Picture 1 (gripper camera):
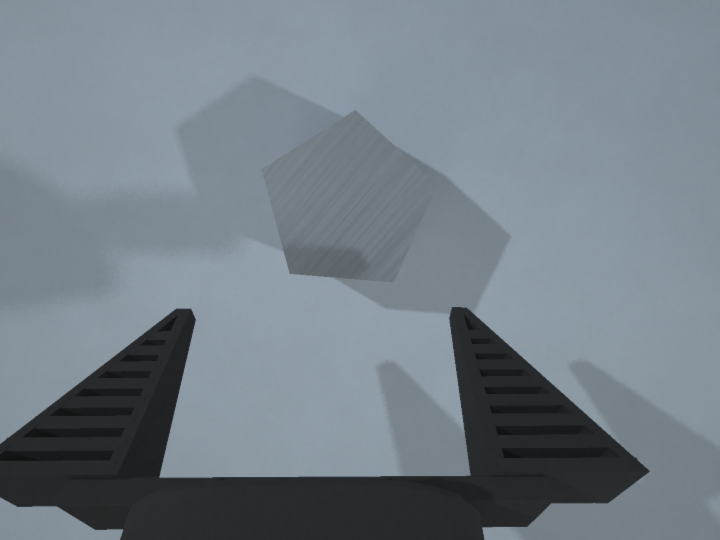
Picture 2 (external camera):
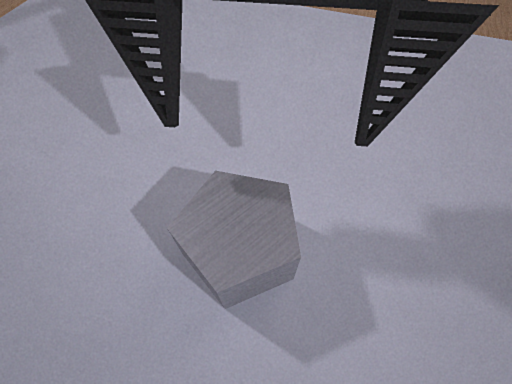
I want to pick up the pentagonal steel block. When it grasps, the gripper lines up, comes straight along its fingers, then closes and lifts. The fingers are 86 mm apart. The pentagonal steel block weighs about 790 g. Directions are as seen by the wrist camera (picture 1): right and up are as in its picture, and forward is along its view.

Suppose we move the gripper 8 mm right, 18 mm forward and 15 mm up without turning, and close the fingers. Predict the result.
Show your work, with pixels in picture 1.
Open fingertips: (233, 270) and (462, 269)
Their height above the table: 41 mm
Way in: clear.
Between the pads: nothing. They close 6 mm short of it.
Answer: The fingers miss it, and close on air.
